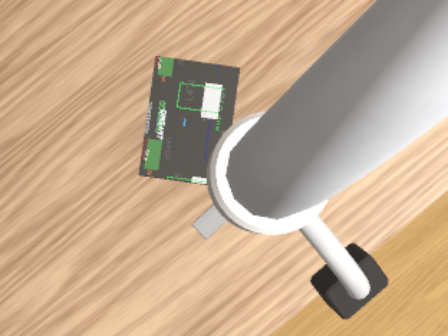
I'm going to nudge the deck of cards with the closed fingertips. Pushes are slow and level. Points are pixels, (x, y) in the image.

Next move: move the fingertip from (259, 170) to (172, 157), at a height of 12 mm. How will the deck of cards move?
It slides, and turns clockwise by about 40° (seen from above).
